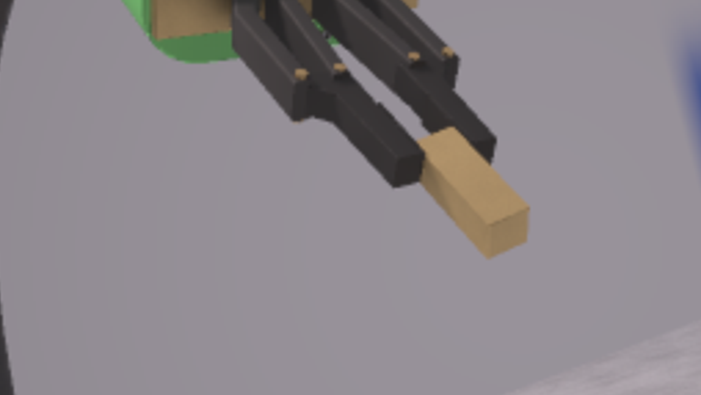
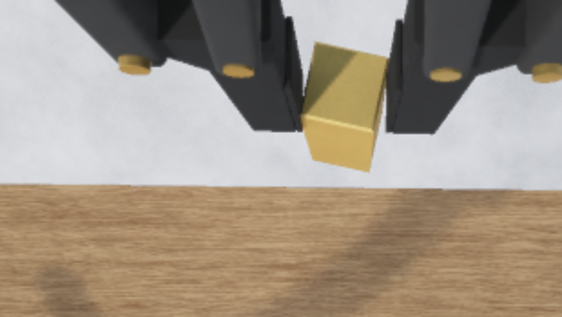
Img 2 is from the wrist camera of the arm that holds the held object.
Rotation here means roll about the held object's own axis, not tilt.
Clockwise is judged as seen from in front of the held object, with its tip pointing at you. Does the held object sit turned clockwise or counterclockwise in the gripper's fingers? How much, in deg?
Counterclockwise, 12°

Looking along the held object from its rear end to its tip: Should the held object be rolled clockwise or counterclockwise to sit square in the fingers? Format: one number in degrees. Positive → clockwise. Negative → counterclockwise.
-12

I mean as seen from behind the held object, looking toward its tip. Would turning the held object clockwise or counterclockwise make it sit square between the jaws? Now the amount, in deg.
Counterclockwise, 12°

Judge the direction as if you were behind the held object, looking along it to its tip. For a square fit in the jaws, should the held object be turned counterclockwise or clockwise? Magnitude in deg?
Counterclockwise, 12°
